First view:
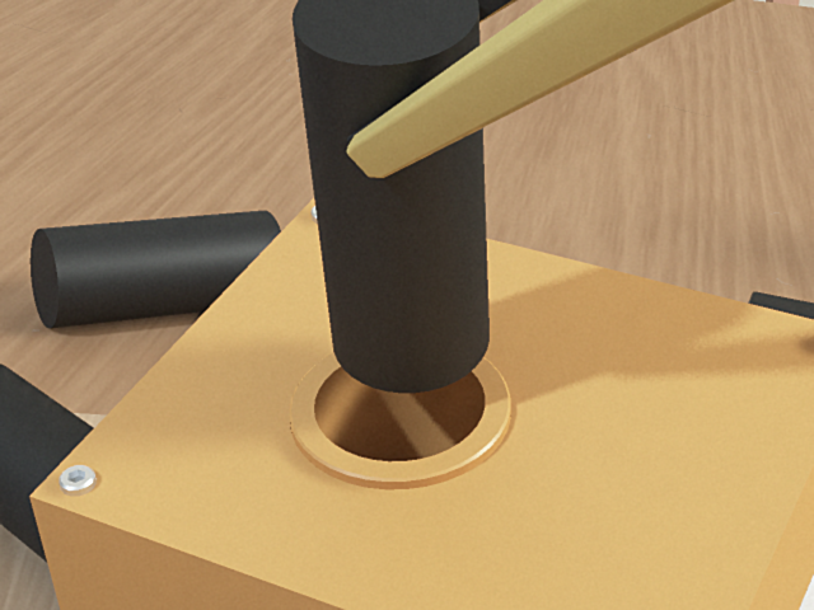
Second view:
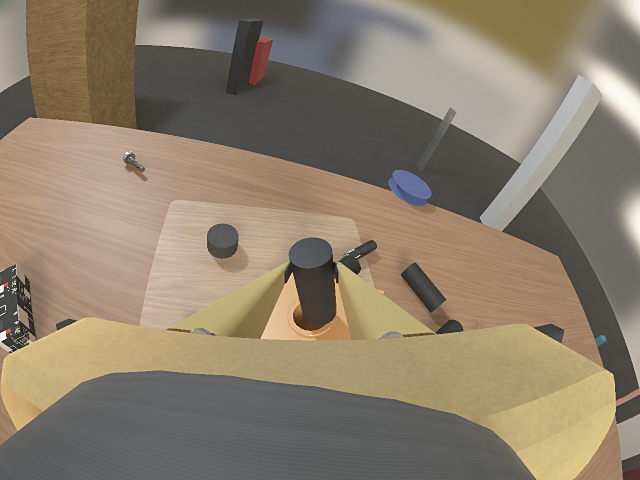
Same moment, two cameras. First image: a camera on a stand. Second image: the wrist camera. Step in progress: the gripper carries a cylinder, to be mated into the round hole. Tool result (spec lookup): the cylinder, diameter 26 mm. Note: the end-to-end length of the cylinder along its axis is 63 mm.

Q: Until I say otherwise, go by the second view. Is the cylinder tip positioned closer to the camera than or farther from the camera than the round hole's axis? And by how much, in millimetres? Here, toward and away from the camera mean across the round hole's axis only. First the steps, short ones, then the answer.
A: The second view: tip at (319, 310), round hole at (310, 315)
The first view: tip at (410, 336), round hole at (399, 402)
Let g be the gap along the axis, d the offset away from the second view's camera, and s the offset to the right in the second view
s ≈ 6.8 mm
In the second view it looks 3.1 mm out along the axis: 0.54 g + 0.84 d - 0.02 s = 3.1
In the first view it looks 10.7 mm out along the axis: 0.75 g + 0.1 d + 0.65 s = 10.7
Solving: g = 8.6 mm, d = -1.7 mm
Answer: closer, 1.7 mm

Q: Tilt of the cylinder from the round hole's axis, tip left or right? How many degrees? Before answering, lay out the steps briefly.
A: Tip at (319, 310)
50 mm back along its center line: (312, 266)
If it were straight, that would be at (319, 265)
The difference has a component of 7.0 px left
At about 1.61 px/mm, that's 7.0 / 1.61 = 4.3 mm
Its back end leans asin(4.3 / 50) = 5° that way, so its tip points right
Answer: right, 5°

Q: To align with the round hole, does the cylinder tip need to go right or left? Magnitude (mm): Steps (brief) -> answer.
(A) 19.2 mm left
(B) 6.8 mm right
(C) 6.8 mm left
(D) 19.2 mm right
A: Tip at (319, 310), round hole at (310, 315)
Gap along the axis ≈ 8.5 mm
Pushed straight in, it lands at (319, 316)
Its miss has a component of 8.7 px right
Scale that way ≈ 1.28 px/mm
Offset = 8.7 / 1.28 = 6.8 mm
Answer: C
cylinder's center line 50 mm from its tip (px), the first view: (391, 86)
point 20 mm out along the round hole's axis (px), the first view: (392, 306)
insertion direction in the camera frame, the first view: [0.05, 0.79, 0.61]
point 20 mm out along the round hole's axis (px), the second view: (310, 300)
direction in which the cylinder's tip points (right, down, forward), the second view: [0.08, 0.74, 0.66]
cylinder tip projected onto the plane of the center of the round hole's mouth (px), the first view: (413, 376)
